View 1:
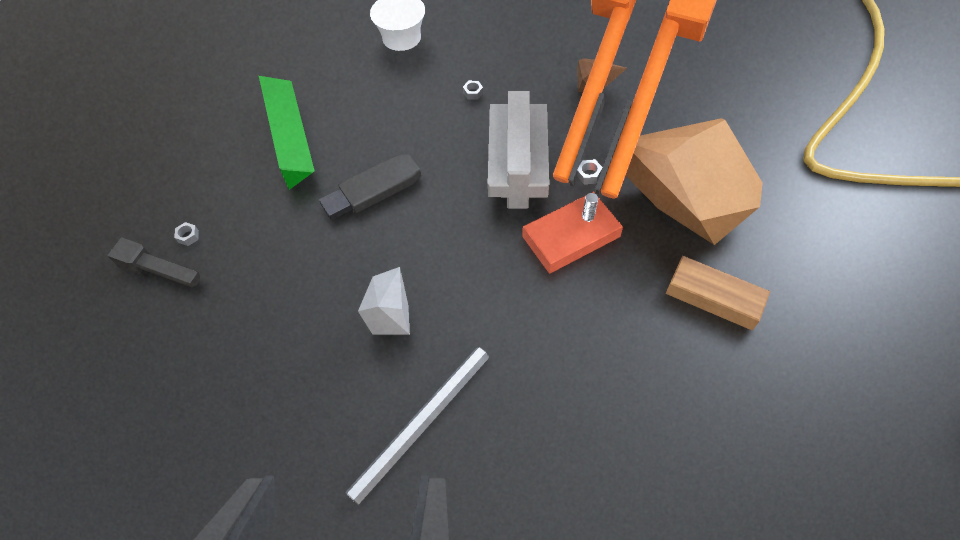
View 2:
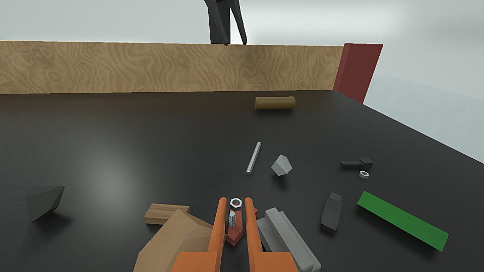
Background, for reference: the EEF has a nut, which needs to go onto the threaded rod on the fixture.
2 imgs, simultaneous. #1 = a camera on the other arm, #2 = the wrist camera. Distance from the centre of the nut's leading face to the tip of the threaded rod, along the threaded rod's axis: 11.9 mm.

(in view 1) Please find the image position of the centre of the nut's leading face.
[589, 175]
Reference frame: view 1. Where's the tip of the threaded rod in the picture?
[591, 197]
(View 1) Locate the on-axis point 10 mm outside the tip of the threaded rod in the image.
[594, 184]
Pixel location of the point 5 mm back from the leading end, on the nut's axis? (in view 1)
[589, 168]
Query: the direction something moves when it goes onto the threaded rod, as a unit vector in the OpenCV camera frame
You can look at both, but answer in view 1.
[0.03, 0.51, 0.86]
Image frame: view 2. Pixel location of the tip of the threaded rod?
[231, 213]
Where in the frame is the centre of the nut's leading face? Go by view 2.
[235, 206]
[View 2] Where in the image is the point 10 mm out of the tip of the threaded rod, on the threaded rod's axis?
[231, 206]
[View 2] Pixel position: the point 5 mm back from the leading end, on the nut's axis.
[236, 202]
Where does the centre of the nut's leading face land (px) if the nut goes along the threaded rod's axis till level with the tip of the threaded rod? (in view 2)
[235, 215]
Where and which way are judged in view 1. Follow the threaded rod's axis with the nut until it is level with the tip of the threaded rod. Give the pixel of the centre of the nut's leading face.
[586, 191]
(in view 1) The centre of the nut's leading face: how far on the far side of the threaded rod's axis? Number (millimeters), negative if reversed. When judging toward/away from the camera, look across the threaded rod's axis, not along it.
3
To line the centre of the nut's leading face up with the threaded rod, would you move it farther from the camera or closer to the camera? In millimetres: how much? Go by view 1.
Closer, 3 mm
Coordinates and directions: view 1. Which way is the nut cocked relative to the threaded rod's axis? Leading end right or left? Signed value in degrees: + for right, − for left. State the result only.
6
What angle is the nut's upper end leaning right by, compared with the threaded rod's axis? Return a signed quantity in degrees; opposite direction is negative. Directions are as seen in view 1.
-6
